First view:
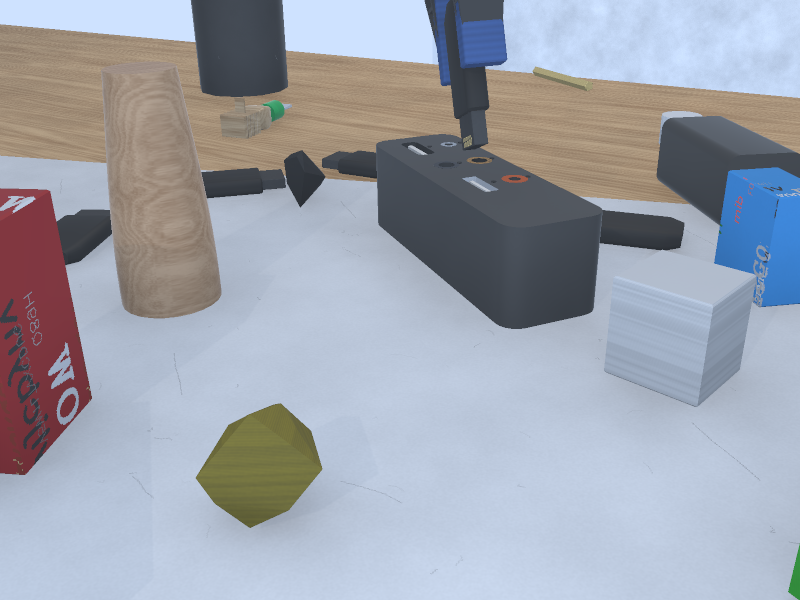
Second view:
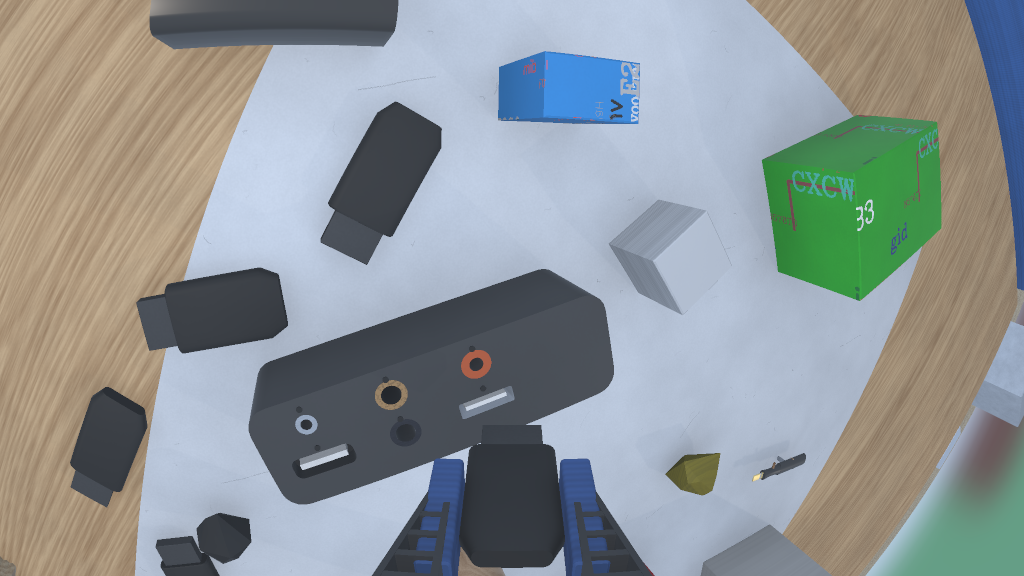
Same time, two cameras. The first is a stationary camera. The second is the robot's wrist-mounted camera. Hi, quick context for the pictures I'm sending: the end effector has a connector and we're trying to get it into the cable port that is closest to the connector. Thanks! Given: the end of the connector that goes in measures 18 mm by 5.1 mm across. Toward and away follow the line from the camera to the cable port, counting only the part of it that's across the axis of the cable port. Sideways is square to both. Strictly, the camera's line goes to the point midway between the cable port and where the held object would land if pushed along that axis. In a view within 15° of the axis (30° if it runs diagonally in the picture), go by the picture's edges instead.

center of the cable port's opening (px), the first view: (480, 183)
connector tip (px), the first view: (475, 147)
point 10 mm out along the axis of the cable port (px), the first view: (480, 157)
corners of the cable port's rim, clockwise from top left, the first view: (461, 178), (475, 176), (499, 189), (485, 192)
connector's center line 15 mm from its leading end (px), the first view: (470, 105)
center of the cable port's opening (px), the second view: (487, 402)
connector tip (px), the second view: (512, 431)
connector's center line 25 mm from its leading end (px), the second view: (512, 483)
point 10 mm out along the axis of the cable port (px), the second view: (497, 417)
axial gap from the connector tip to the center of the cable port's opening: 14.9 mm
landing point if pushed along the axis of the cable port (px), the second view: (496, 408)
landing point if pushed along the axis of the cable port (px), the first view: (474, 186)
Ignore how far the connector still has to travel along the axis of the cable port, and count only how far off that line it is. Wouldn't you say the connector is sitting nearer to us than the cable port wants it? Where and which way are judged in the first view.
Yes
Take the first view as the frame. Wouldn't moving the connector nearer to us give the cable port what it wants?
No
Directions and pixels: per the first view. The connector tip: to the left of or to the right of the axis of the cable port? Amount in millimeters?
2.1 mm left
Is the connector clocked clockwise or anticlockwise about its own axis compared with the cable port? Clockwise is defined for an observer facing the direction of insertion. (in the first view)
clockwise
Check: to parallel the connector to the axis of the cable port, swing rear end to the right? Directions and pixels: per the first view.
yes
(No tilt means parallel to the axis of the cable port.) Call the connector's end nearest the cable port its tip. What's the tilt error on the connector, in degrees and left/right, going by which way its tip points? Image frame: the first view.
8° right
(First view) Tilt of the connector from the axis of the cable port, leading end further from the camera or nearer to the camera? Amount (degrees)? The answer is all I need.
20 deg nearer
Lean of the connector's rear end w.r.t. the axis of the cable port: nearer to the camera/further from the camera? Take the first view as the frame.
further
